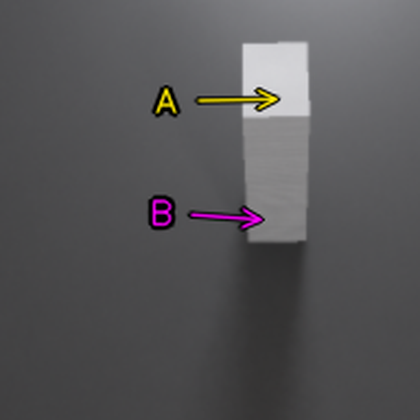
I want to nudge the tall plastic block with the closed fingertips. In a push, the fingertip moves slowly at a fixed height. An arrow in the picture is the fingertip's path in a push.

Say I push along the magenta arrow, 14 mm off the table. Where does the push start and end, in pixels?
From (191, 214) to (260, 219)

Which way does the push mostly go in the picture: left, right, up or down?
right

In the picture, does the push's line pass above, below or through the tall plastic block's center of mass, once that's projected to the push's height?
Below it

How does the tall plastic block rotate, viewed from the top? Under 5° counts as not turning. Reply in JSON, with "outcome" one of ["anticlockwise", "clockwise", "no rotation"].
{"outcome": "anticlockwise"}
